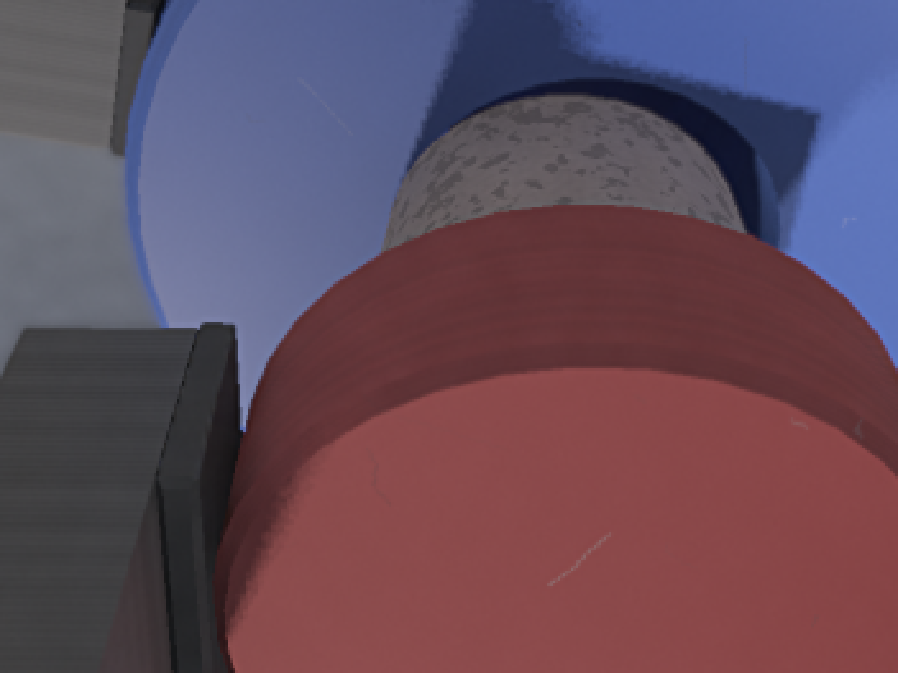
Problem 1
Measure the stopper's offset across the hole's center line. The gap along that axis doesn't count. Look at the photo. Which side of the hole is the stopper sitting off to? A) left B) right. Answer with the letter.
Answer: A
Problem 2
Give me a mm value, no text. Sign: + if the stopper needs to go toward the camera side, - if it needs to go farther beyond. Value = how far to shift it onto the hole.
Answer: -0.8
